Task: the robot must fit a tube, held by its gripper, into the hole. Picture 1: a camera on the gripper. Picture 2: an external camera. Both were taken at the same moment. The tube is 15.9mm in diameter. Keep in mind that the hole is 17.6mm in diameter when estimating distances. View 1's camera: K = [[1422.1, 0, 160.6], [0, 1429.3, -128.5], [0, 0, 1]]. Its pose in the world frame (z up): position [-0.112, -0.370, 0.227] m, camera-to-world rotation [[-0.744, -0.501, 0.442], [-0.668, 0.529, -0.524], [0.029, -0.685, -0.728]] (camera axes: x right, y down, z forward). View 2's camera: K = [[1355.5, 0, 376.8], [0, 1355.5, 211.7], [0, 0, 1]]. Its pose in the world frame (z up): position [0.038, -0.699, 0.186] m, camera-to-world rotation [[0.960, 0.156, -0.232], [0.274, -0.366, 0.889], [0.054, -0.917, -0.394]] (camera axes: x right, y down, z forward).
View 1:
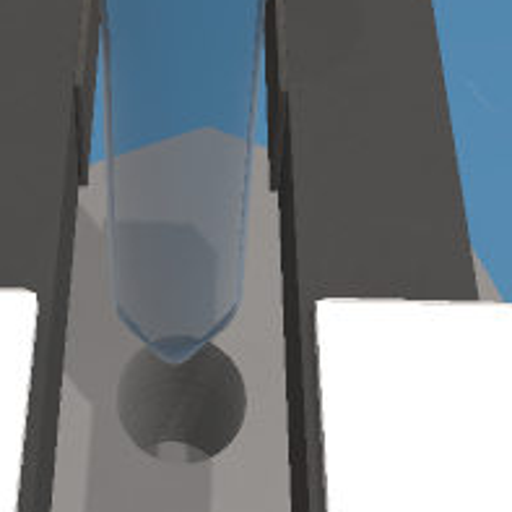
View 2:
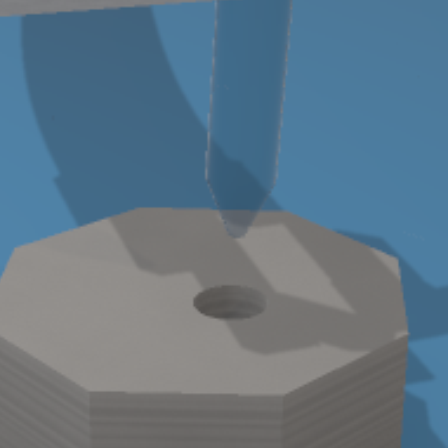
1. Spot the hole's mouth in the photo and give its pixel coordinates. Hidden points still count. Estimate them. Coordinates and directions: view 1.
(181, 397)

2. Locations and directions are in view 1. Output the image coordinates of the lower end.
(174, 349)

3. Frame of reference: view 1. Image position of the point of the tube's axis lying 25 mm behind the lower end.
(177, 232)

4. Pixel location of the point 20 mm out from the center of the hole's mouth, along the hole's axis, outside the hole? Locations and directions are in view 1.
(187, 330)

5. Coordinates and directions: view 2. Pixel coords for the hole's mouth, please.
(231, 302)

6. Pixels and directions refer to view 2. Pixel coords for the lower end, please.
(236, 233)

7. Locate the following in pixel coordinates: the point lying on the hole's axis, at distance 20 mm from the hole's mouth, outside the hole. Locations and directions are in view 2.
(232, 223)

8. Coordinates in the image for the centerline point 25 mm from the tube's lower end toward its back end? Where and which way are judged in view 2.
(244, 135)

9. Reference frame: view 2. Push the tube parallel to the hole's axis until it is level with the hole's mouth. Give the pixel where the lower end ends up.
(235, 299)

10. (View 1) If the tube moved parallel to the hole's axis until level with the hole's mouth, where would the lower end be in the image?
(169, 405)

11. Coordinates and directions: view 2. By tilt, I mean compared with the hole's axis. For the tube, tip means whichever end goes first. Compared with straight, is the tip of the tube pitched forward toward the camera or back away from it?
The tip is pitched back away from the camera.

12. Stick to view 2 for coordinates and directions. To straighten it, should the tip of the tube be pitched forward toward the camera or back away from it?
The tip should be pitched forward toward the camera.

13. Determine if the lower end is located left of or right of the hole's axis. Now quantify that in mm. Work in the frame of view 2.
1 mm right

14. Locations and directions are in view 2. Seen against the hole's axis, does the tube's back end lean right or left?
Right

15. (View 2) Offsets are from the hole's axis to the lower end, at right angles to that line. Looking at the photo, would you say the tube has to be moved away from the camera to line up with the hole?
No

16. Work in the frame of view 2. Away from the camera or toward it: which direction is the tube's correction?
Toward the camera.

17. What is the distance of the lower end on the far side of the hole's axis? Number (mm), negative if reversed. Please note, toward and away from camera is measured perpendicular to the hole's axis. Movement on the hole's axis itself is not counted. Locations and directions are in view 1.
-1
